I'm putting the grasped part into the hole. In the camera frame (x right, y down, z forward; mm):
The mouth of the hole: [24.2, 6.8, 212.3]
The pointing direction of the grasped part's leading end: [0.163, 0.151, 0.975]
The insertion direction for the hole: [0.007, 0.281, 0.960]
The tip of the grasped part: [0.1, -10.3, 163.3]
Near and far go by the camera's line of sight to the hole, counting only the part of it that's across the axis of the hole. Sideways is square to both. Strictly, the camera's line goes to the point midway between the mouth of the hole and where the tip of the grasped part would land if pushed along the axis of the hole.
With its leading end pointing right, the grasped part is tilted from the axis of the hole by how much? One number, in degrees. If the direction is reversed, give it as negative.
+7.4
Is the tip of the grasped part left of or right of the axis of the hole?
Left
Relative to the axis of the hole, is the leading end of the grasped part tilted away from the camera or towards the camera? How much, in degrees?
Away, 9.1 degrees
